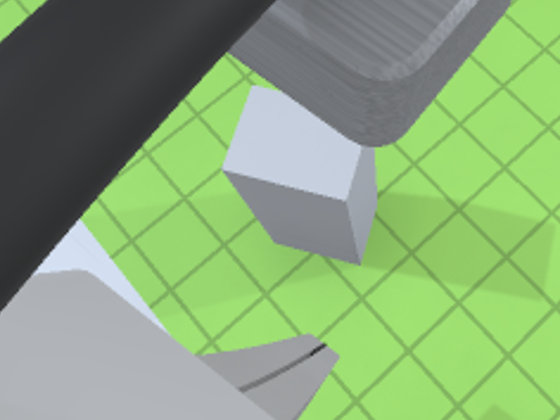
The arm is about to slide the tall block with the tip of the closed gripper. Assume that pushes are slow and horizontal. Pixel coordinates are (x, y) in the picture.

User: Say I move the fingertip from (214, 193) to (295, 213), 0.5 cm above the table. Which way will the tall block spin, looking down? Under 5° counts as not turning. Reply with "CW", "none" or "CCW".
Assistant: none
